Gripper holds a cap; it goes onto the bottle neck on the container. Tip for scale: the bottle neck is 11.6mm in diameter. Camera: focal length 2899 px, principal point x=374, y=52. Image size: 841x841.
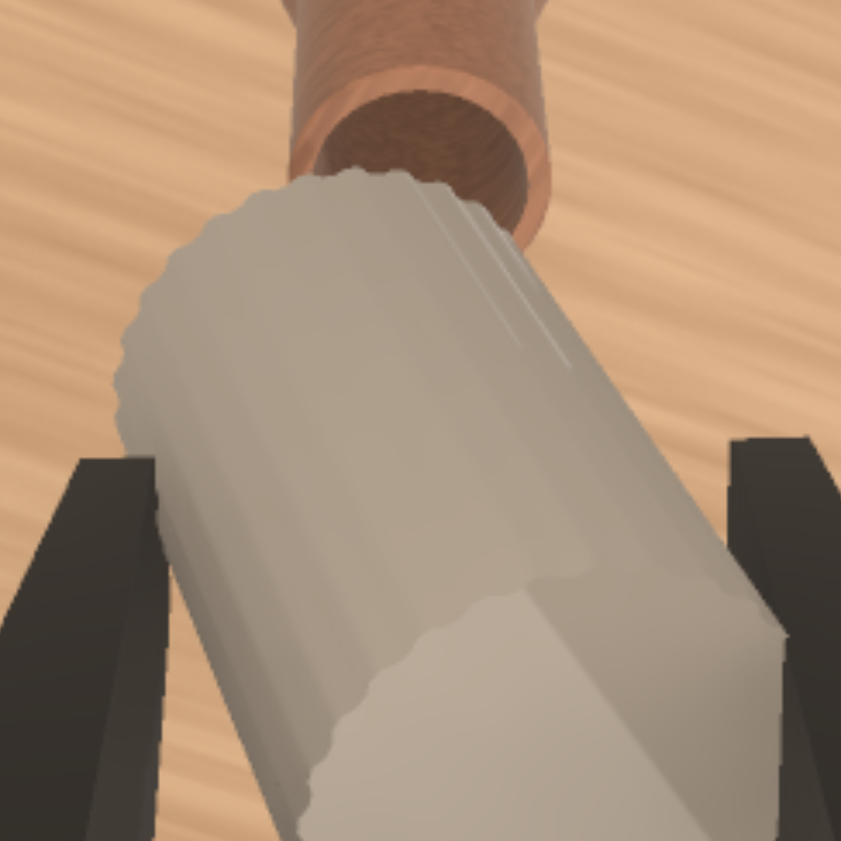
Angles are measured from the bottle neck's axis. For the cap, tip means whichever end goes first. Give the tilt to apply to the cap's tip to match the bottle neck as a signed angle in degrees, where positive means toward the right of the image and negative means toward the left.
+17°
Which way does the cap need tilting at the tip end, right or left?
Right
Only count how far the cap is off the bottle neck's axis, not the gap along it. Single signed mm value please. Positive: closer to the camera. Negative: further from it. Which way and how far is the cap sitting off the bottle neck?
-1.9
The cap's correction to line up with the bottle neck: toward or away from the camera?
Toward
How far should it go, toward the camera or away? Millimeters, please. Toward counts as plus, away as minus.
+1.9 mm
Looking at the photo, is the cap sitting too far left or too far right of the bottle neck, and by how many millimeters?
Too far left, 3.8 mm
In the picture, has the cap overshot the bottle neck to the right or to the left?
It has overshot to the left.
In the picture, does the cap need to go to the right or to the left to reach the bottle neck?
It needs to go to the right.
